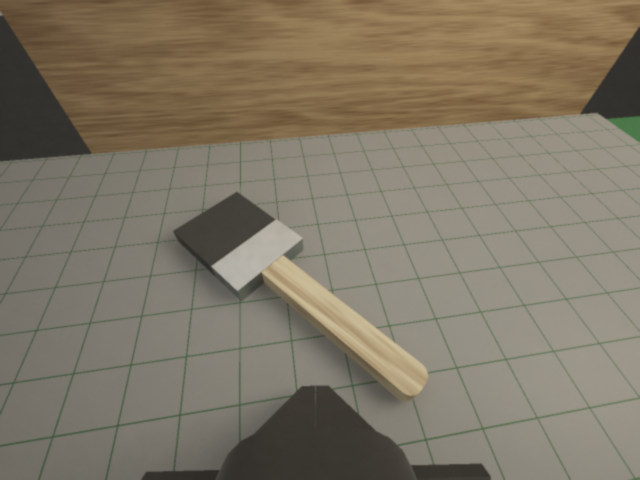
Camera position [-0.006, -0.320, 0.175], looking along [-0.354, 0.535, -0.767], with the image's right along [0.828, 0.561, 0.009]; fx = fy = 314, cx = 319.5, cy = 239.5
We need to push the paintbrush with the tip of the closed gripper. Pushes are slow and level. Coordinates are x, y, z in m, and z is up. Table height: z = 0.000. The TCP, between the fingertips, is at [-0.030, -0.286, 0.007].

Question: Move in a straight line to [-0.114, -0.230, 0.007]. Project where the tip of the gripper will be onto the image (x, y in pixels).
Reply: [260, 245]

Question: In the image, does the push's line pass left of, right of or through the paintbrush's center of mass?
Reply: Through it

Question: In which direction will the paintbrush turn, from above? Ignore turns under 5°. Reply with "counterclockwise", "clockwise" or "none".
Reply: none
